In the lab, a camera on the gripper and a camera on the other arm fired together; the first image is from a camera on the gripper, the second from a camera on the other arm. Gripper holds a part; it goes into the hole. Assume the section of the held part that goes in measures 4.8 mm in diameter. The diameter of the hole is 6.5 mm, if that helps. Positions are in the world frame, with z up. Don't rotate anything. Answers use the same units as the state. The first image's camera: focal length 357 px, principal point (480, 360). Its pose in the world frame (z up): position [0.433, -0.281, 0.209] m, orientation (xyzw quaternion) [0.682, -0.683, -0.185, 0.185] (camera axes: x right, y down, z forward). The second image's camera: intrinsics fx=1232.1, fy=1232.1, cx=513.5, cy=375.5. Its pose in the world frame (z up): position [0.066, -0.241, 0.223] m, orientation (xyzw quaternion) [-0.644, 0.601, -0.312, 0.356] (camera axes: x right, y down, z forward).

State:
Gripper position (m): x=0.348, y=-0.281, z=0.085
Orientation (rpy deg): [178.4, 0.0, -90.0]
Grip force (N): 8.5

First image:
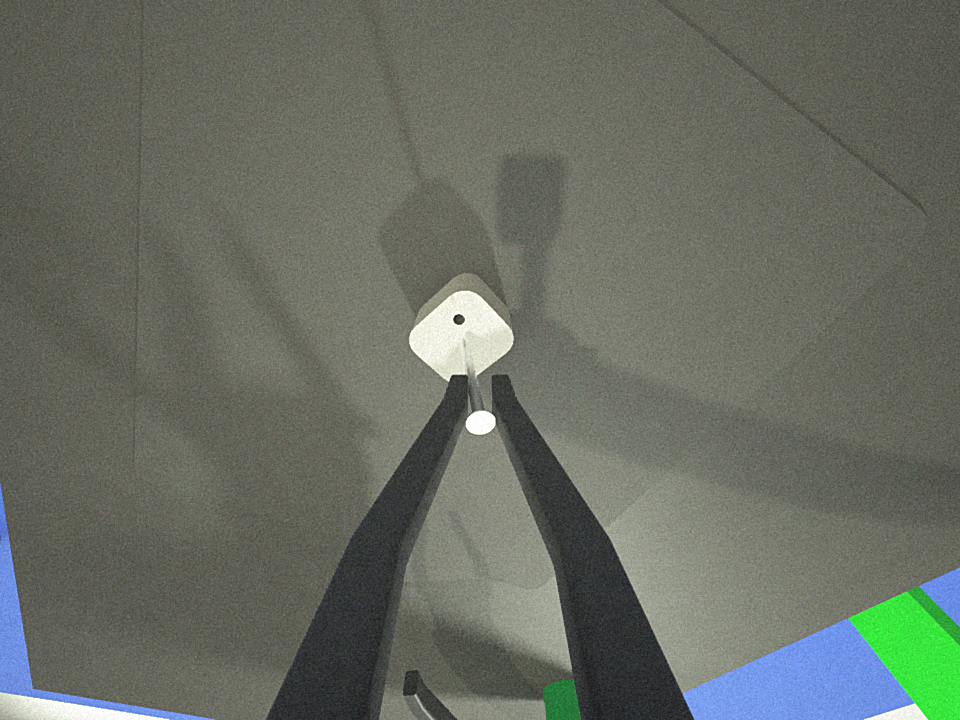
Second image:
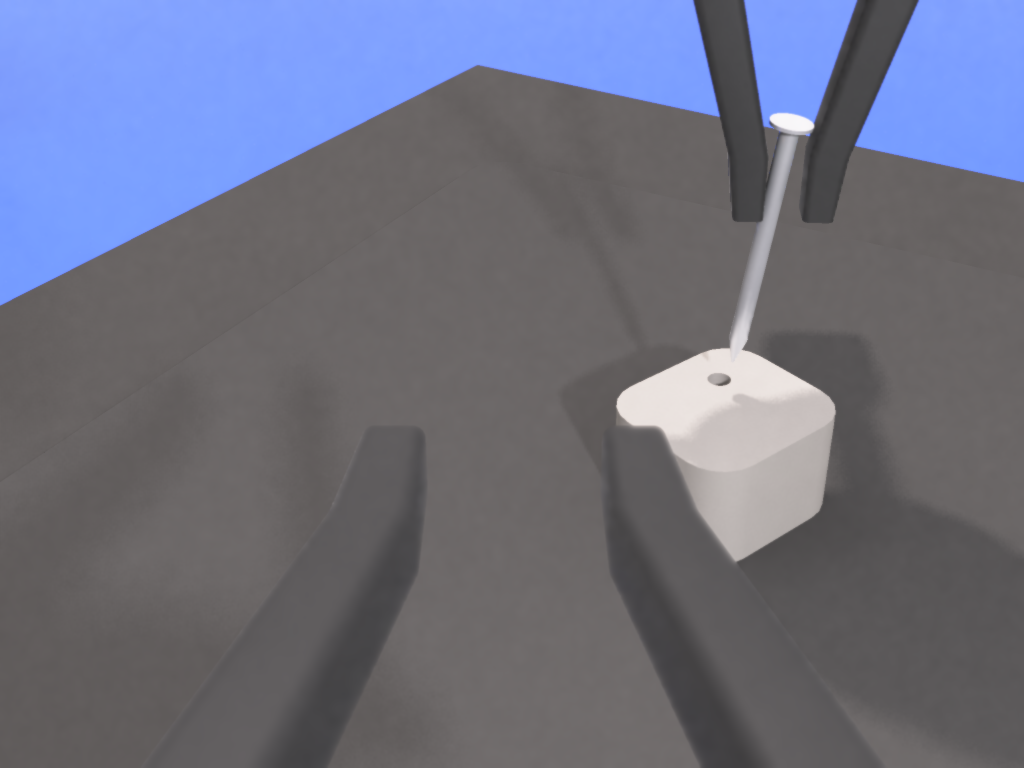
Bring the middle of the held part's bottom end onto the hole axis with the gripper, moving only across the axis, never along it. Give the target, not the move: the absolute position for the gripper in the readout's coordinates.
x=0.354, y=-0.278, z=0.085
